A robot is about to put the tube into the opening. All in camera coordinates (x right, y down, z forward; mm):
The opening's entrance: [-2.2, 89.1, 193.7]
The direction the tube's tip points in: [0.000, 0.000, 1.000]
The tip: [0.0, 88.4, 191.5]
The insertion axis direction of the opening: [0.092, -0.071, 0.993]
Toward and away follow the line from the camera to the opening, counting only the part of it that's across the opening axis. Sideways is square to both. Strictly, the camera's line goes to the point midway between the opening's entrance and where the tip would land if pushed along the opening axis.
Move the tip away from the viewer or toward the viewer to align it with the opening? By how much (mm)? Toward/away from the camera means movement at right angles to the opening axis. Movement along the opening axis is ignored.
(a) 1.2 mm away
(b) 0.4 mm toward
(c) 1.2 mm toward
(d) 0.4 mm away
a

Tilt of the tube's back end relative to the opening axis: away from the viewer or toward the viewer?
Toward

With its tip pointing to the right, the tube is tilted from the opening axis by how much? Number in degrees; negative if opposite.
-4

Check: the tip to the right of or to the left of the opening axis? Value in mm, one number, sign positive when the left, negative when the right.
-2.2
